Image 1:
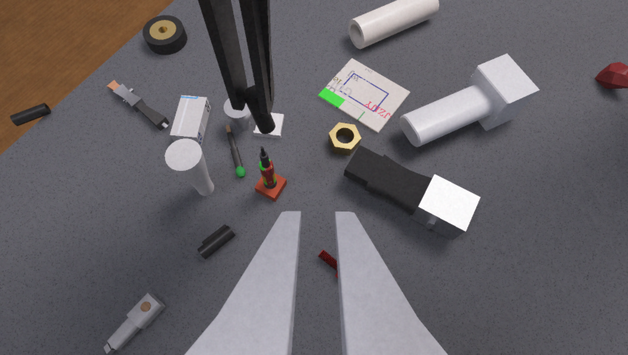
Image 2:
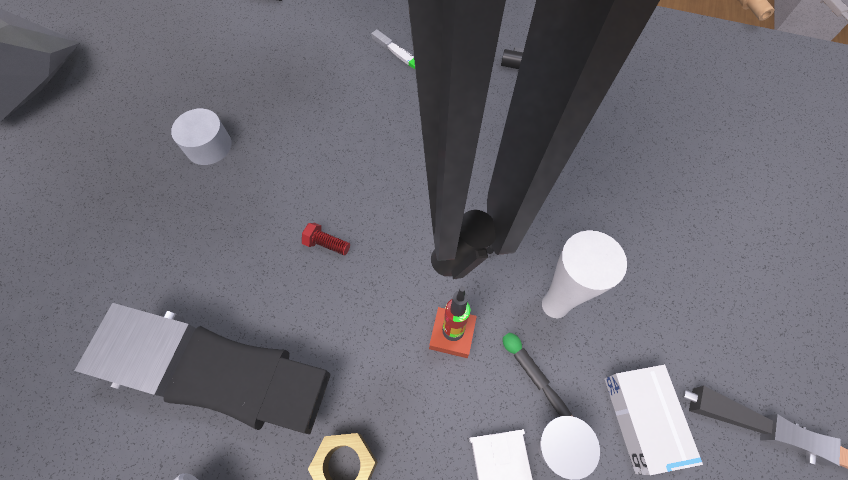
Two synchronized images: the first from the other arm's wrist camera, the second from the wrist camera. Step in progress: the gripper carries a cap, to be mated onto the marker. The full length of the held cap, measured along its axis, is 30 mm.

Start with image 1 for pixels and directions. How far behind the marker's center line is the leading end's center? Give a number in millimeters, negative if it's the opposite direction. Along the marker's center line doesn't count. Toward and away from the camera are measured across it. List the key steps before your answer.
Image 1: leading end at [267, 127], marker at [261, 147]
Image 2: leading end at [446, 260], marker at [462, 288]
Let g be the gap along the axis, d the offset away from image 1's camera, and s the offset to the right in image 1
s ≈ 6.3 mm
In image 1 it looks 11.4 mm out along the axis: 0.49 g + 0.87 d - 0.02 s = 11.4
In image 2 it looks 7.8 mm out along the axis: 0.33 g - 0.7 d - 0.64 s = 7.8
Solving: g = 29.1 mm, d = -3.2 mm
Final answer: -3.2
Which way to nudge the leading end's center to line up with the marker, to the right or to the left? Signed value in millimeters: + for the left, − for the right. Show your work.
Leading end at [267, 127], marker at [261, 147]
Gap along the axis ≈ 29.0 mm
Pushed straight on, it lands at [271, 149]
Its miss has a component of 9.0 px to the right
Scale that way ≈ 1.43 px/mm
Offset = 9.0 / 1.43 = 6.3 mm
Final answer: 6.3
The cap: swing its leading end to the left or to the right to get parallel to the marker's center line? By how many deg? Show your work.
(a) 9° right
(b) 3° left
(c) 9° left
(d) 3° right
Leading end at [267, 127]
30 mm back along its center line: [252, 93]
If it were straight, that would be at [261, 99]
The difference has a component of 8.3 px to the left
At about 1.8 px/mm, that's 8.3 / 1.8 = 4.6 mm
Its upper end leans asin(4.6 / 30) = 9° that way, so its leading end points to the right
Final answer: c
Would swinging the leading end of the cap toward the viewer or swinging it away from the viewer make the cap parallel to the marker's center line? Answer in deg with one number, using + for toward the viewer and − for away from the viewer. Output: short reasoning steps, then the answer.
If it were straight, the cap would be seen about 32° from end-on
It's seen about 44° from end-on
Its upper end leans 44 - 32 = 12° away from the viewer, so its leading end points toward the viewer
Final answer: -12
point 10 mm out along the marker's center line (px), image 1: [260, 140]
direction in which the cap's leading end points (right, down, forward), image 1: [0.18, 0.53, 0.82]
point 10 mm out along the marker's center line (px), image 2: [464, 279]
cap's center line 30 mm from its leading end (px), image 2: [477, 229]
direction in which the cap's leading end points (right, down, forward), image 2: [-0.23, 0.32, 0.92]
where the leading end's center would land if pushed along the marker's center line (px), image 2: [443, 289]
